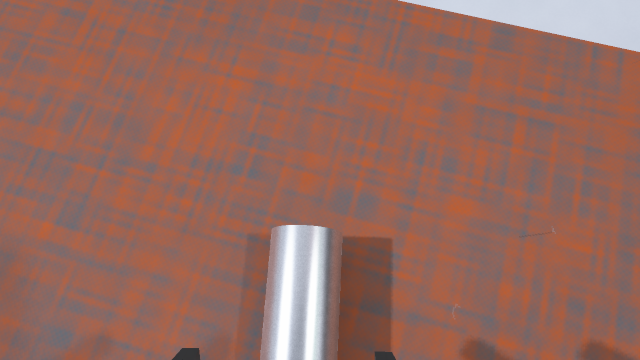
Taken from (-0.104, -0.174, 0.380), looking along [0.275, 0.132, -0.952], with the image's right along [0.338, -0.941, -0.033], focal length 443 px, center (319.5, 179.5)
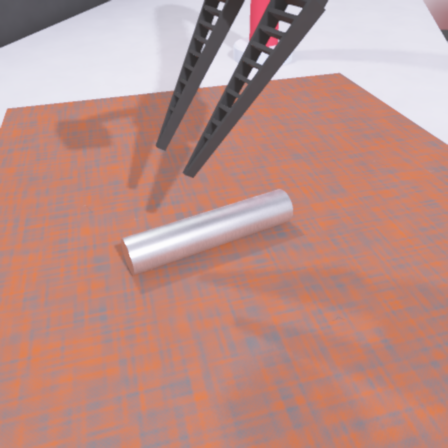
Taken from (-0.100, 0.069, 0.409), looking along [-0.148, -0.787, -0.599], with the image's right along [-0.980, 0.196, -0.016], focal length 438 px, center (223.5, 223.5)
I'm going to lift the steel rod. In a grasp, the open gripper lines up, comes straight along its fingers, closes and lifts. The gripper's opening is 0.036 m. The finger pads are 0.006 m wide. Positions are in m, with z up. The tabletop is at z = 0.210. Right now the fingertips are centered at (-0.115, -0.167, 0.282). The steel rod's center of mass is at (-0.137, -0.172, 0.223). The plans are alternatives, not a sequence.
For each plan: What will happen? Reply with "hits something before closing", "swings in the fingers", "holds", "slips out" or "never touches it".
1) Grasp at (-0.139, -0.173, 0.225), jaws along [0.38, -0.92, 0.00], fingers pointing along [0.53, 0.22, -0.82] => holds
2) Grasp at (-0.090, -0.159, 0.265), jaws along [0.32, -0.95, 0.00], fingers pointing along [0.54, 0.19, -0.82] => never touches it
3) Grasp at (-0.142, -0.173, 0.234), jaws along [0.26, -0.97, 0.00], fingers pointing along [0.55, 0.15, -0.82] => slips out
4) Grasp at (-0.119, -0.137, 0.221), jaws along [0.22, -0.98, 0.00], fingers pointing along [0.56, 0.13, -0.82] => hits something before closing
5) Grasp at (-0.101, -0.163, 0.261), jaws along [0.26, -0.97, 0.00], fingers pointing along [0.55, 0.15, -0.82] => never touches it
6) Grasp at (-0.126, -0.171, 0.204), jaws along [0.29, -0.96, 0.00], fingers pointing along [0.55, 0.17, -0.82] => hits something before closing
